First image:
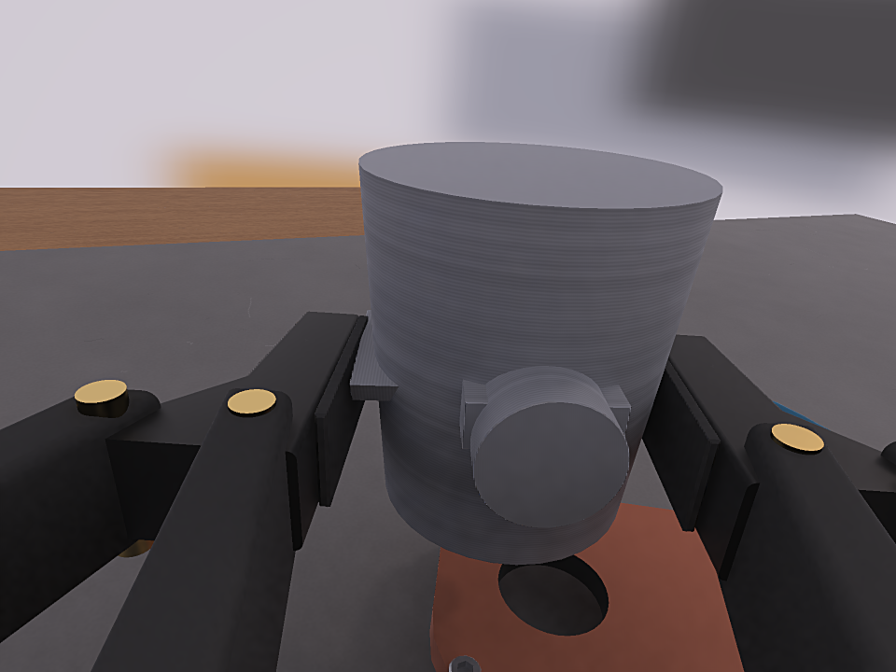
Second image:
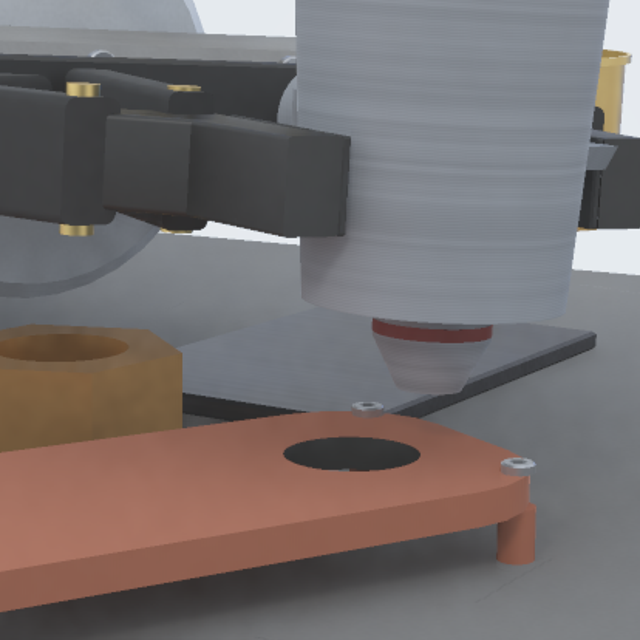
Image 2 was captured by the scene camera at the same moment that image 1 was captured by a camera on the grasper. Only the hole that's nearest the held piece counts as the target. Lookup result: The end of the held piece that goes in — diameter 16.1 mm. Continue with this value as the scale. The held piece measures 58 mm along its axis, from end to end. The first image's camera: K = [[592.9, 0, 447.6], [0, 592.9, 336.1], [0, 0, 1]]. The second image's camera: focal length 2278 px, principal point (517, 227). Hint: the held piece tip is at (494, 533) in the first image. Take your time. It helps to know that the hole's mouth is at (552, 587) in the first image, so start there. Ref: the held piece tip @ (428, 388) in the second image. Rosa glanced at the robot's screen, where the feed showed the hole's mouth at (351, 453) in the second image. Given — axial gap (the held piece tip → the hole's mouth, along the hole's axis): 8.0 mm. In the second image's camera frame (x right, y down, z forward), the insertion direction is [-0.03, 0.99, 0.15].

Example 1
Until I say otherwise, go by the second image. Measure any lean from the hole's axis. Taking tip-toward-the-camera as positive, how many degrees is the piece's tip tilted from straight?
2.2 degrees
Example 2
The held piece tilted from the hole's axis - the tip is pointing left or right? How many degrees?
left, 2.2 deg
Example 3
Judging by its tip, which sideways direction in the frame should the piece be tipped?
Right
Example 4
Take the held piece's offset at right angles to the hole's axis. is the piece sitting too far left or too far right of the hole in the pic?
too far right
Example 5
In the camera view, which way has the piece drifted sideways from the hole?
To the right
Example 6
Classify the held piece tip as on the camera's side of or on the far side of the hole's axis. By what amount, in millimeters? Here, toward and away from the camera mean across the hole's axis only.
far side, 4.4 mm
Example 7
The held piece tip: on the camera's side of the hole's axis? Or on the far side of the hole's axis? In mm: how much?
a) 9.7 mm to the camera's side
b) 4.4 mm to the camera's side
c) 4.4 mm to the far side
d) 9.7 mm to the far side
c
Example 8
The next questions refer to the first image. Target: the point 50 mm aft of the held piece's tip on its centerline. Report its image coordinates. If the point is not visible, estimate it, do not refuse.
(528, 232)
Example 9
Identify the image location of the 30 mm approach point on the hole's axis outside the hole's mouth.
(590, 436)
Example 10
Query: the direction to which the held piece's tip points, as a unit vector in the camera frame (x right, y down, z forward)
[-0.05, 0.90, 0.43]
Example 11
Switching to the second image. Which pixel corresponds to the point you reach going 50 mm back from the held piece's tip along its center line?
(451, 15)
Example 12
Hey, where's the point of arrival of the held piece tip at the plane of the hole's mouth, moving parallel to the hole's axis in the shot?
(427, 446)
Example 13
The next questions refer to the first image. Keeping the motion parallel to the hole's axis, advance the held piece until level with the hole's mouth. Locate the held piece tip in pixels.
(487, 569)
